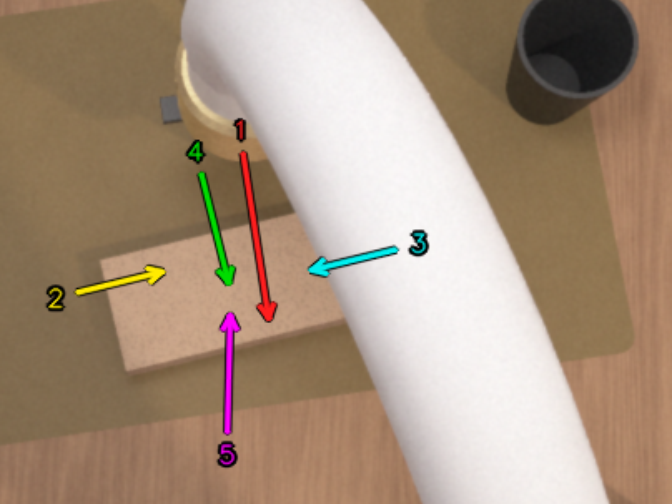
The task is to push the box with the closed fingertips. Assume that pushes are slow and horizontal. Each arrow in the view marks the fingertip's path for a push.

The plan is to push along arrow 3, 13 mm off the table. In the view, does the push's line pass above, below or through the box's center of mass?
Through it

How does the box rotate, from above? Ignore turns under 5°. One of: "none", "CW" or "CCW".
none
